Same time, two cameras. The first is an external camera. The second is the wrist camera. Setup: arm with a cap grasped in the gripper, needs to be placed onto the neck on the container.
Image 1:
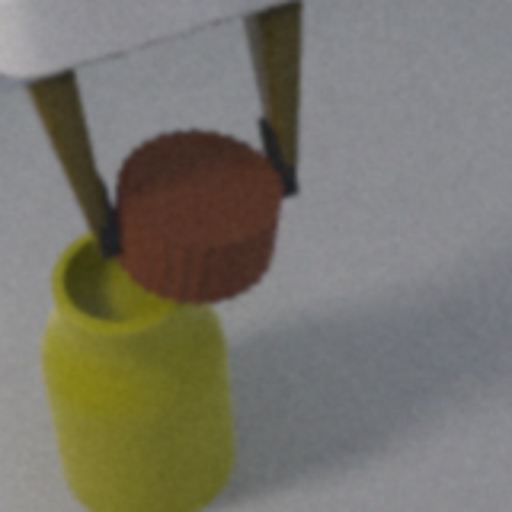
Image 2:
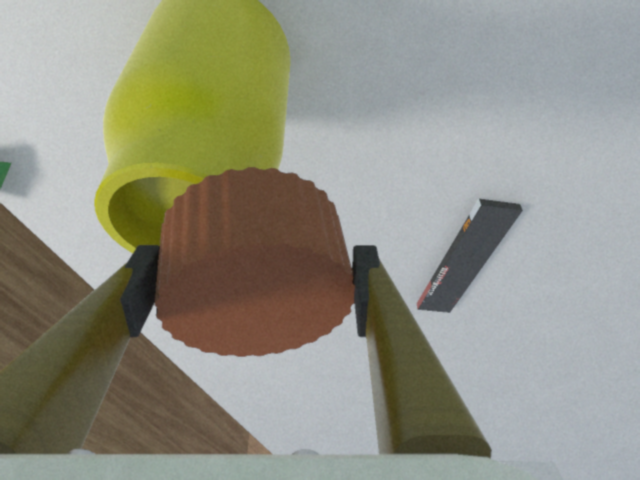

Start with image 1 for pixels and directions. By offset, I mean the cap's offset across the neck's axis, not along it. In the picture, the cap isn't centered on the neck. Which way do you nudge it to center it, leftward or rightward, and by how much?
Leftward, 26.4 mm

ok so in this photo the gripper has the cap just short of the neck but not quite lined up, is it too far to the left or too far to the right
too far to the right

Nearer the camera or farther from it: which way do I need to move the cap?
Nearer the camera.

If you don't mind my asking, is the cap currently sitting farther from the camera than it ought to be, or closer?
farther

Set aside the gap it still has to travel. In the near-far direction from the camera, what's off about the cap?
It's too far from the camera.

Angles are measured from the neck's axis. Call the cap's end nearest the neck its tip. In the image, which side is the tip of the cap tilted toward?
Left

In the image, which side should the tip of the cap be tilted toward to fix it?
Right

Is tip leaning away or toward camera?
toward
